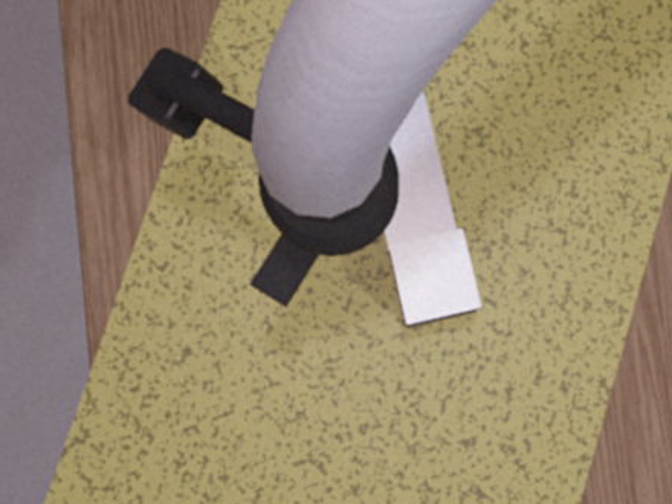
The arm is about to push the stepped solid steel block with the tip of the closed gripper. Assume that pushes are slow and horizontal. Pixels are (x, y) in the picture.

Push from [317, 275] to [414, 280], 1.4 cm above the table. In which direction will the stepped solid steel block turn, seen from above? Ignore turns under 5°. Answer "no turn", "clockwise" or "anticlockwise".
anticlockwise
